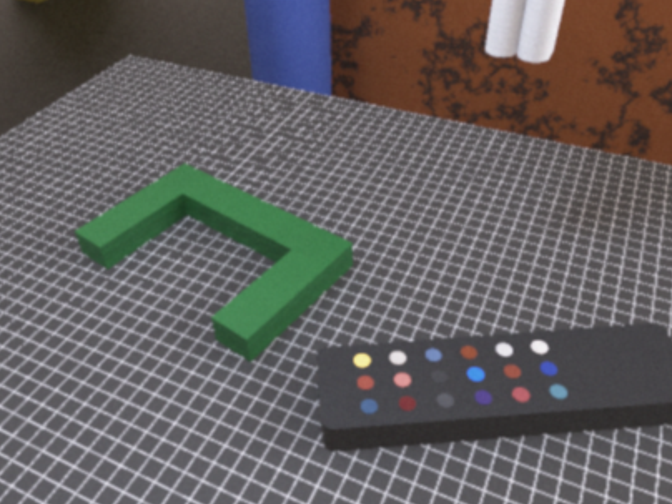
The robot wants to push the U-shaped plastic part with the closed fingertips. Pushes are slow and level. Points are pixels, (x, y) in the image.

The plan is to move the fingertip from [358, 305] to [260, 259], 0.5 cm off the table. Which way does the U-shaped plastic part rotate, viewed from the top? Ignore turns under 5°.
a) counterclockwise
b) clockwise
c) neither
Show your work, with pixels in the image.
In the image, it goes mostly left.
The center of mass is at [225, 238]. Projected to the push's height, it's at [226, 243].
The push's line passes through the center of mass.
Pushing left, through the center of mass, slides it with almost no turn.
Answer: c
